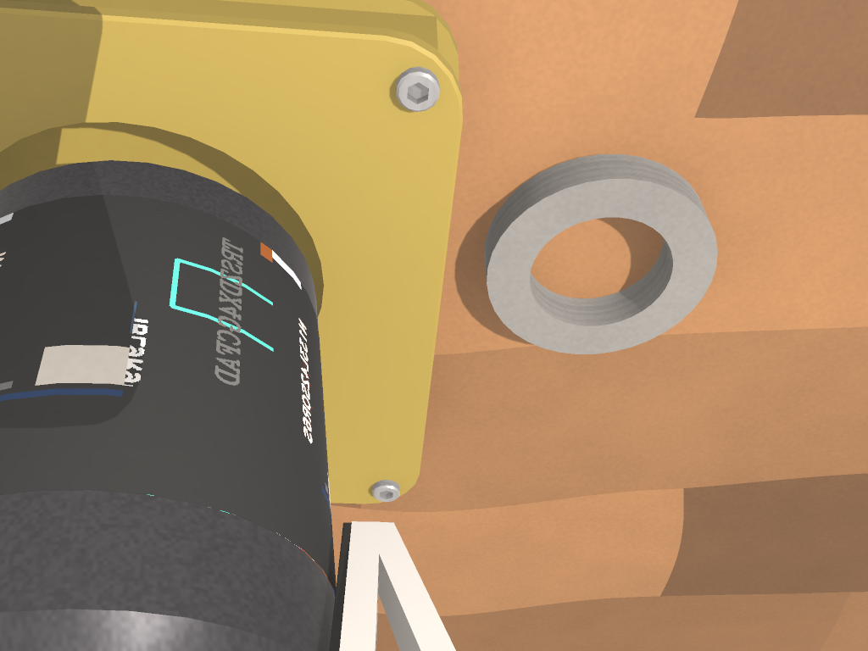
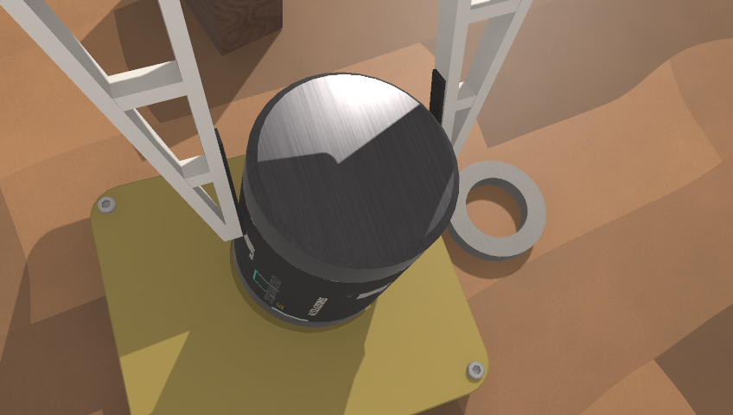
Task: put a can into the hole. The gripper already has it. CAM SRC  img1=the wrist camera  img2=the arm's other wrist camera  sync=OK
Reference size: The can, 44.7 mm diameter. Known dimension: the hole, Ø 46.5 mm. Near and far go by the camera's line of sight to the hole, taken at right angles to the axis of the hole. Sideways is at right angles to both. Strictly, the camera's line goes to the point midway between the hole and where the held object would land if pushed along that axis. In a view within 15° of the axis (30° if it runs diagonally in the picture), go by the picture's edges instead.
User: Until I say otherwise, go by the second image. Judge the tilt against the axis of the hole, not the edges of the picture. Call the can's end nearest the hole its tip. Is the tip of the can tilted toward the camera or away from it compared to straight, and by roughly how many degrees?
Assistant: Toward the camera, 3°
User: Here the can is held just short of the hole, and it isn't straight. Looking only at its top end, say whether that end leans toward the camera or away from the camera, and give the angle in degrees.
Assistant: Away from the camera, 3°
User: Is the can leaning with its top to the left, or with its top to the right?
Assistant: Top to the right
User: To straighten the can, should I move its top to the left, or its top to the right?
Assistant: Top to the left
